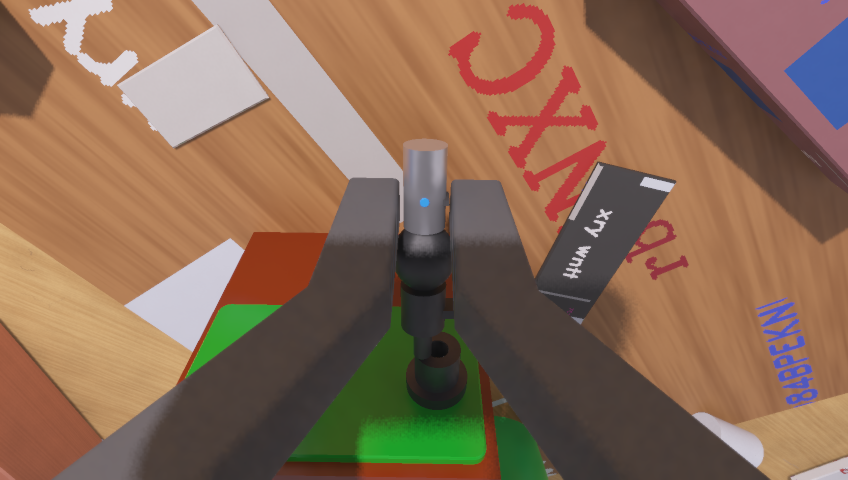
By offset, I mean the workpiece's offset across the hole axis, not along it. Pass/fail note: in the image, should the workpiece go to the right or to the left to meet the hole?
To the right

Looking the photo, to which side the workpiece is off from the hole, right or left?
Left

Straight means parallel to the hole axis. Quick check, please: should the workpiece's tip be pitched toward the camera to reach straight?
No

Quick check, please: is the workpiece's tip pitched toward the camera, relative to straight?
Yes

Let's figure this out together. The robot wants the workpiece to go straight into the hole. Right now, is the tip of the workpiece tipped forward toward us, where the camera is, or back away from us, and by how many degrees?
Forward toward us, 10.2 degrees.

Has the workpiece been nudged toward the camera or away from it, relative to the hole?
Toward it

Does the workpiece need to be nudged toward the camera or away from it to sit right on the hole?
Away from it
